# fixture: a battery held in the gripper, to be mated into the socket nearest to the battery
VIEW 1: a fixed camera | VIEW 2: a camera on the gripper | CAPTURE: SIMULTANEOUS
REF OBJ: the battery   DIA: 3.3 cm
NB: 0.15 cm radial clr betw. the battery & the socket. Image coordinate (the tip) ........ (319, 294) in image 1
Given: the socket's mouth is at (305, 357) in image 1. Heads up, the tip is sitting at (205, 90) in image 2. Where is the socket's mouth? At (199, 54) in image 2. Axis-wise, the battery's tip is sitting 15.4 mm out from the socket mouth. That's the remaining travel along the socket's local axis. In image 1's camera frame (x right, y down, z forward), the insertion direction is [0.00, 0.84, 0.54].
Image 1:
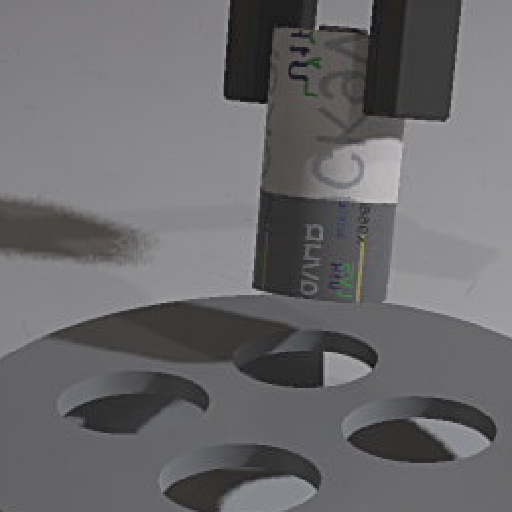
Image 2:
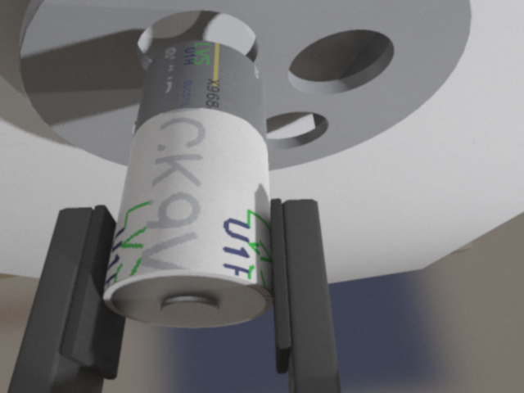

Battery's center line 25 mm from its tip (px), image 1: (329, 189)
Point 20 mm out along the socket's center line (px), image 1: (305, 280)
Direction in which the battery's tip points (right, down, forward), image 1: [-0.09, 0.96, 0.28]
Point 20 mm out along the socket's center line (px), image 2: (205, 112)
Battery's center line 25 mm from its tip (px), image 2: (200, 161)
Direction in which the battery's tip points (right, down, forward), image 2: [-0.03, -0.83, 0.56]
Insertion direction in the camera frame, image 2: [-0.14, -0.94, 0.31]
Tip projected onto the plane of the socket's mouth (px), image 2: (200, 44)
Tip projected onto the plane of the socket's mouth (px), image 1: (319, 353)
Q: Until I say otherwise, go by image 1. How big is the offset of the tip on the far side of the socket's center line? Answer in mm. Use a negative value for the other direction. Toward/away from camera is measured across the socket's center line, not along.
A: 2.8
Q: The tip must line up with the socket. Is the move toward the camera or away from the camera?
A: Toward
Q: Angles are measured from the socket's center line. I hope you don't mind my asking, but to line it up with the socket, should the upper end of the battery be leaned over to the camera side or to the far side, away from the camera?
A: Camera side
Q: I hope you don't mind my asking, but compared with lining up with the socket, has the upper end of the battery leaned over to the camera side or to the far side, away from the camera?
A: Far side
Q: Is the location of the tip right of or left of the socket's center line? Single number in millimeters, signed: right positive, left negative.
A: 3.4
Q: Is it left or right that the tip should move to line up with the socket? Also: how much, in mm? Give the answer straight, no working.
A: 3.4 mm left
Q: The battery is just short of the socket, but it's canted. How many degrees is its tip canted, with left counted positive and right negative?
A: +5°
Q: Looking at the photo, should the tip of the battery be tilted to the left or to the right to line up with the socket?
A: To the right.
